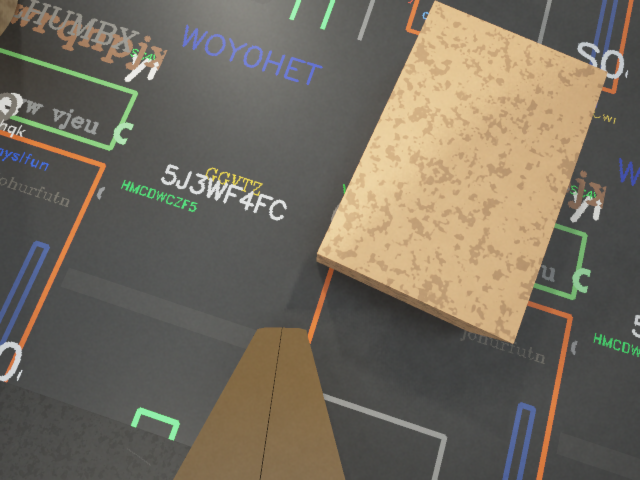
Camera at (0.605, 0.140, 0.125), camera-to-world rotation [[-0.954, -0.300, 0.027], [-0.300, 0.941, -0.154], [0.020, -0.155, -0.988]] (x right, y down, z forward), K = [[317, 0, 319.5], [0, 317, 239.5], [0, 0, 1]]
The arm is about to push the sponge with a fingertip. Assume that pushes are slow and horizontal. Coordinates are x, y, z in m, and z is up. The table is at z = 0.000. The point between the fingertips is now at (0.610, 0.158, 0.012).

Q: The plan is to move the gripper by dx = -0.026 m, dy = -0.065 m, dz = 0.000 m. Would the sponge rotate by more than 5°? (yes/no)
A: yes

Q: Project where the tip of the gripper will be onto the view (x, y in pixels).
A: (406, 184)

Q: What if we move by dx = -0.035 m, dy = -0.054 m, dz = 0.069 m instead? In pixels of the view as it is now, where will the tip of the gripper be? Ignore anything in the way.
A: (571, 117)
